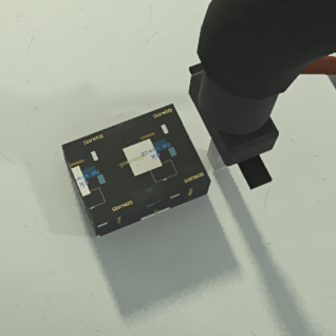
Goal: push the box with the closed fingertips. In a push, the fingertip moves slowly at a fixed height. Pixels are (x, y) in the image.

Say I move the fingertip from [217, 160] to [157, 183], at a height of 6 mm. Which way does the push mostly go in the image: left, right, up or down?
left

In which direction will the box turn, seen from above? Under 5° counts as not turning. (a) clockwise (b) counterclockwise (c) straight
a
